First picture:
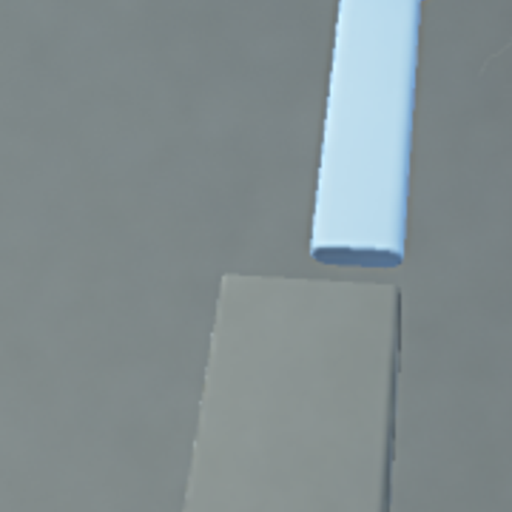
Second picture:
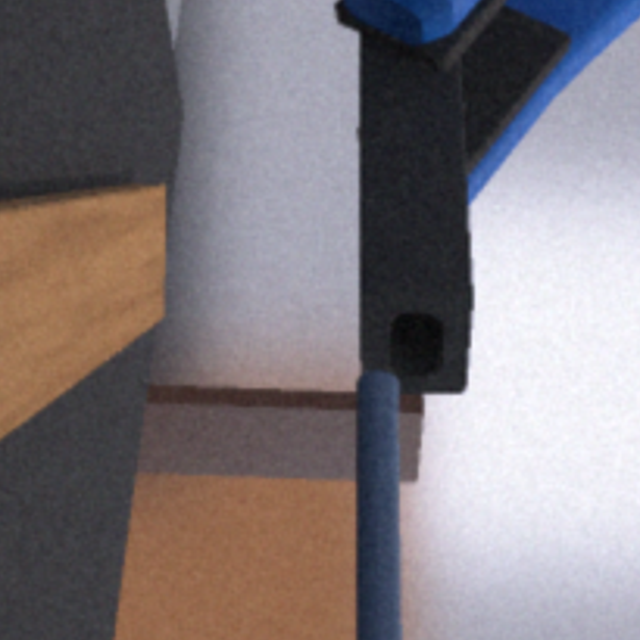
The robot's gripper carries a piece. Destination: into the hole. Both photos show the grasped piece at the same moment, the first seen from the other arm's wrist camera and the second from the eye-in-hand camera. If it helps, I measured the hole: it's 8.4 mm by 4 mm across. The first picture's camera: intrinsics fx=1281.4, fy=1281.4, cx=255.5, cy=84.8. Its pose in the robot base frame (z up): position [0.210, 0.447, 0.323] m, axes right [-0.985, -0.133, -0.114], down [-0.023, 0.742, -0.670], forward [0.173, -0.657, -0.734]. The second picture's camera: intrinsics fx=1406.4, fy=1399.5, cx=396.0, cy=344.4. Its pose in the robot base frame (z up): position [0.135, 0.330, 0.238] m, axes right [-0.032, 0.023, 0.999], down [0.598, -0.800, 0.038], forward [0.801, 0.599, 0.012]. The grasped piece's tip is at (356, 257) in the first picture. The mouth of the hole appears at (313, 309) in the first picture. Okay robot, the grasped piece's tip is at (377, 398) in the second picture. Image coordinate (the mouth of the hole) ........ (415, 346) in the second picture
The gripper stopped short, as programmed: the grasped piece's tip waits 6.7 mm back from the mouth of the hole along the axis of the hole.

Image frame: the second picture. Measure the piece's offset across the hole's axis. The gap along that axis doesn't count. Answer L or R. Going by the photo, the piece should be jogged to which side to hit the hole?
R

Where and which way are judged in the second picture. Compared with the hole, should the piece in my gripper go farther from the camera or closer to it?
It should go farther from the camera.

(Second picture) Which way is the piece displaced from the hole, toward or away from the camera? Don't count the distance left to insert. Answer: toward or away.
toward

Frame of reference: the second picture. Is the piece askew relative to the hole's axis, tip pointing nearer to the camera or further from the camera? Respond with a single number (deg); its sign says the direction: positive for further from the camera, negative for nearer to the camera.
0

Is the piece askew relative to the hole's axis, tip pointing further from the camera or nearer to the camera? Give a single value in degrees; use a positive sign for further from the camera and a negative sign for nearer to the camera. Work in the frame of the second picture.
0

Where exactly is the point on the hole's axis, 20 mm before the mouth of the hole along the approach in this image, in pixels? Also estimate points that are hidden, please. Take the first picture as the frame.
(336, 103)

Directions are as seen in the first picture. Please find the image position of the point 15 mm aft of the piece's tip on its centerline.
(370, 111)

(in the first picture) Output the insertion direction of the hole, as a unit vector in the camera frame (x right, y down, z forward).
[-0.13, 0.77, -0.63]

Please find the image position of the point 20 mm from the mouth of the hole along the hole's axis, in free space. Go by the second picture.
(421, 577)

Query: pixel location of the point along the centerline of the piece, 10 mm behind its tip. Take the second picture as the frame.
(377, 517)

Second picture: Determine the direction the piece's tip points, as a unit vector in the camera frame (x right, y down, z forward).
[-0.01, -0.80, 0.60]

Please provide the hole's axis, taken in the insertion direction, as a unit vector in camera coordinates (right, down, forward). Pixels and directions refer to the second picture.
[-0.01, -0.80, 0.60]

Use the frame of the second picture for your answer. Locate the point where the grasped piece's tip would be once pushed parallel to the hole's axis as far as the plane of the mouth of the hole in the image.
(376, 326)

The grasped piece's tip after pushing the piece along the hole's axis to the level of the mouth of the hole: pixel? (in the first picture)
(349, 331)
